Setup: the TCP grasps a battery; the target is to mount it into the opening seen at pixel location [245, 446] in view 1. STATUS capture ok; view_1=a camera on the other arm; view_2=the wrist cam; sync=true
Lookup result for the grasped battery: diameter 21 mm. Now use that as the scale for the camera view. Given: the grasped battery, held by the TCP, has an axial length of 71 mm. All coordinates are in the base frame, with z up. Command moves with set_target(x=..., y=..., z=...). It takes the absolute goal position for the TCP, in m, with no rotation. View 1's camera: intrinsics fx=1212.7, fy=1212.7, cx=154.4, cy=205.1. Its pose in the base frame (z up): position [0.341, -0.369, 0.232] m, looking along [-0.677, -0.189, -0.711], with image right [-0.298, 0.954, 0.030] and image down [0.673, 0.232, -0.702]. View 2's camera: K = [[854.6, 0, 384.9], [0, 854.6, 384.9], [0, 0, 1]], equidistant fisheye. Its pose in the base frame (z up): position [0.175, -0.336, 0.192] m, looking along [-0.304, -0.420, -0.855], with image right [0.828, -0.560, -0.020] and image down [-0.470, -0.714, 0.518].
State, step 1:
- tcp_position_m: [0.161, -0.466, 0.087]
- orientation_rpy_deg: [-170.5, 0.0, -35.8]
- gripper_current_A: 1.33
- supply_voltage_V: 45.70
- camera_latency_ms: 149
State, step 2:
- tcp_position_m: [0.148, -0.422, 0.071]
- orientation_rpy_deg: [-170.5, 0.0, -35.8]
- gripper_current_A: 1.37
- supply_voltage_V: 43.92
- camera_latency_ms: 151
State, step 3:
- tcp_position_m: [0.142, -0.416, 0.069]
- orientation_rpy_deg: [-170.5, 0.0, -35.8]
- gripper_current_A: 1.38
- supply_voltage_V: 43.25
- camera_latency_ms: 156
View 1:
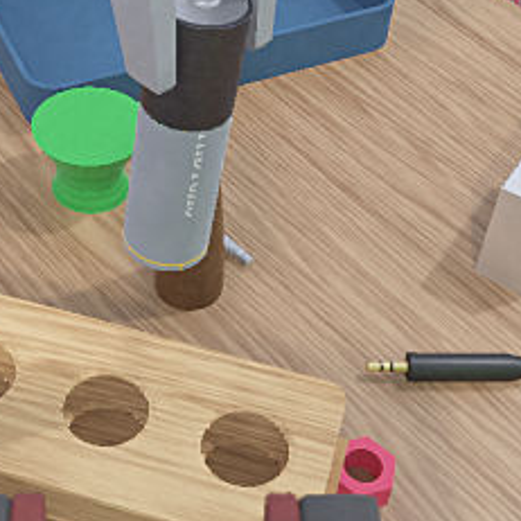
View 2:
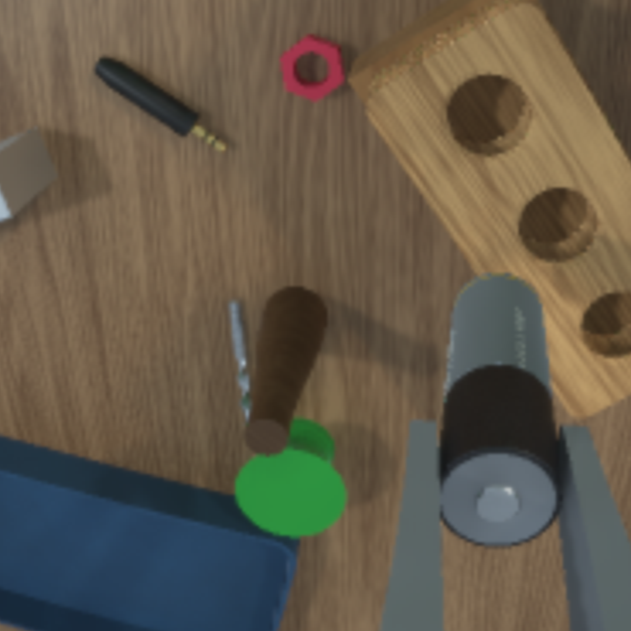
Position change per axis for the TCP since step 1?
[-0.019, 0.050, -0.018]

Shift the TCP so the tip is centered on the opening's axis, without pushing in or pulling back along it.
set_target(x=0.163, y=-0.387, z=0.069)
